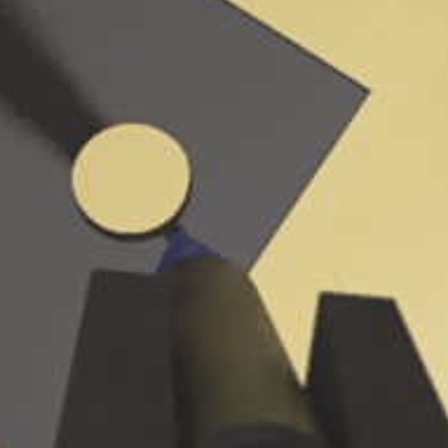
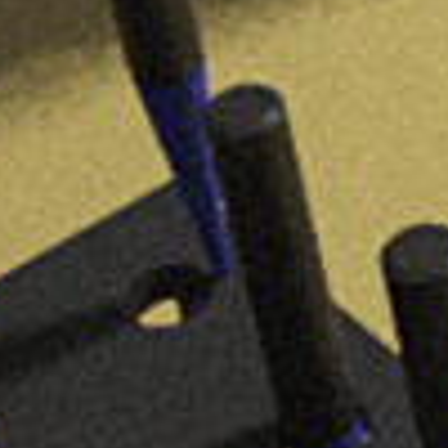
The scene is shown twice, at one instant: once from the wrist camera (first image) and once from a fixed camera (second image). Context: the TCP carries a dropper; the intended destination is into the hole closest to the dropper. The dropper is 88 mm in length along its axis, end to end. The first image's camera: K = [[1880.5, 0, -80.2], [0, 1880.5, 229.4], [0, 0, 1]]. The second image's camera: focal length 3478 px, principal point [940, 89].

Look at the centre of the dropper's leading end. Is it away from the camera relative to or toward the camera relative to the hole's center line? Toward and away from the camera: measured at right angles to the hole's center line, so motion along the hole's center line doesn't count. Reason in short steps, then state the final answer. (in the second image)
Tip at [221, 272], hole at [168, 294]
Gap along the axis ≈ 0.6 mm
Pushed straight in, it lands at [222, 275]
Its miss has a component of 4.1 px away from the camera
Scale that way ≈ 4.87 px/mm
Offset = 4.1 / 4.87 = 0.8 mm
Answer: Away
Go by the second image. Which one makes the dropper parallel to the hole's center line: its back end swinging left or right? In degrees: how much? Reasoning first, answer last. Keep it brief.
Tip at [221, 272]
30 mm back along its center line: [175, 97]
If it were straight, that would be at [175, 97]
The difference has a component of 0.0 px right
At about 8.03 px/mm, that's 0.0 / 8.03 = 0.0 mm
Its back end leans asin(0.0 / 30) = 0° that way
Answer: 0°
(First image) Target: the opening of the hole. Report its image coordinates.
[131, 183]
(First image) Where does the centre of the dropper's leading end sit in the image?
[180, 239]
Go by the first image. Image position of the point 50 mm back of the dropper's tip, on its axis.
[214, 354]
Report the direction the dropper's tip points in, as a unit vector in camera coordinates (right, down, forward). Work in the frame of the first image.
[0.09, -0.16, 0.98]
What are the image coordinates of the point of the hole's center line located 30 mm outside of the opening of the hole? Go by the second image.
[120, 120]
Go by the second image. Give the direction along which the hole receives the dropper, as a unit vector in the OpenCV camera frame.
[0.06, 0.77, 0.63]
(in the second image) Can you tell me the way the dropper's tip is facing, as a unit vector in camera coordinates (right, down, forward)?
[0.06, 0.77, 0.63]
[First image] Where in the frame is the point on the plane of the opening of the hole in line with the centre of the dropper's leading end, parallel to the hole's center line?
[179, 238]
